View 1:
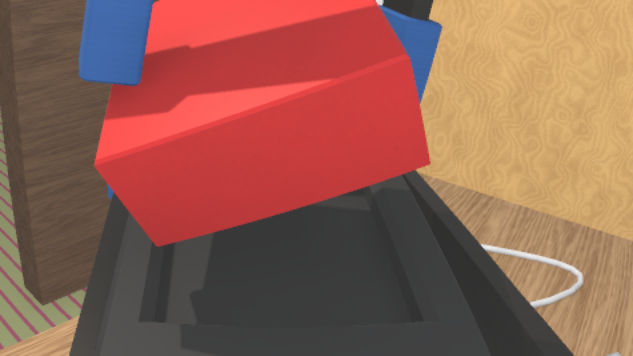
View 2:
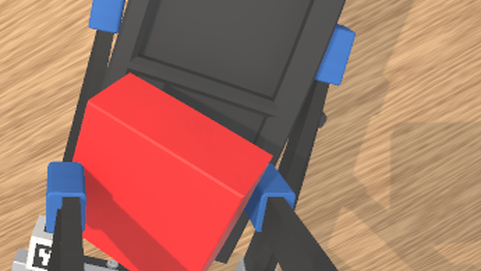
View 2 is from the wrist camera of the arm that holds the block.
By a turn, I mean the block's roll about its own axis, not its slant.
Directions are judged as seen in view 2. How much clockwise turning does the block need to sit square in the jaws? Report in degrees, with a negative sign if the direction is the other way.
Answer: -11

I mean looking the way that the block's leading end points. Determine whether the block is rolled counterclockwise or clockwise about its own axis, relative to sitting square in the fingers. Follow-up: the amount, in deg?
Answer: 11° clockwise

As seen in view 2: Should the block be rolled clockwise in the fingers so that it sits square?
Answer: no
